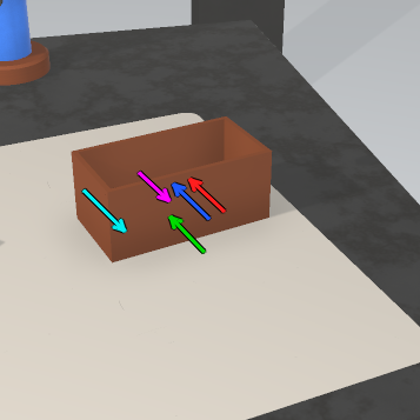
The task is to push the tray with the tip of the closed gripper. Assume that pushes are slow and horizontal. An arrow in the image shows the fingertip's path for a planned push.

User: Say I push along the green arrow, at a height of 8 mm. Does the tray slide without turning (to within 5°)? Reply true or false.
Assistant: false
